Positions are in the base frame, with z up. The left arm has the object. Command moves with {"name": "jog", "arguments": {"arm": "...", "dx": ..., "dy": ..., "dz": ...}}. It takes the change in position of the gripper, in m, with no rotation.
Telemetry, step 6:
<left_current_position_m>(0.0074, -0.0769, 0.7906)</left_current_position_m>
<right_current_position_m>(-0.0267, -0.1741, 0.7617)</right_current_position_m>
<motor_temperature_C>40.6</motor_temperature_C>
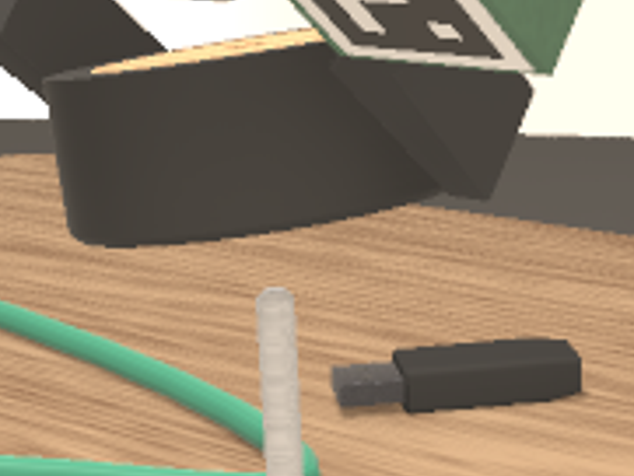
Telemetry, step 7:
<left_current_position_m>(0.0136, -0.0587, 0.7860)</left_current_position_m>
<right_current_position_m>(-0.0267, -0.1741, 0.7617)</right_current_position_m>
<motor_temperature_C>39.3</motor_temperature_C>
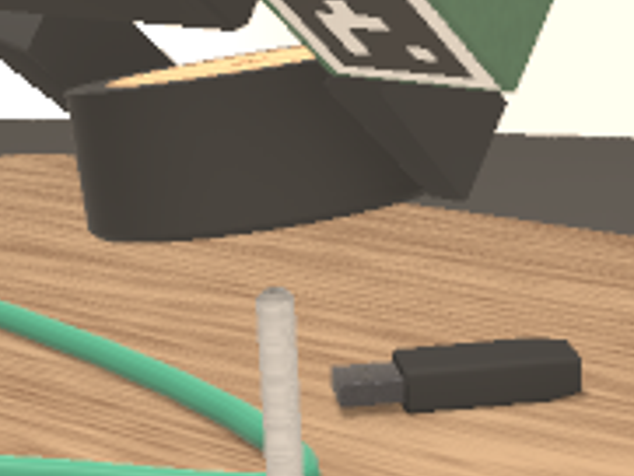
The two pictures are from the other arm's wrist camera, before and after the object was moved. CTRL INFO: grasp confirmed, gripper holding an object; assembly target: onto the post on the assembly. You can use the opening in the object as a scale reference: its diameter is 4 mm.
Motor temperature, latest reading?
39.3 C
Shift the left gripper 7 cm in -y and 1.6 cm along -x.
{"name": "jog", "arguments": {"arm": "left", "dx": -0.0160, "dy": -0.0700, "dz": 0.0000}}
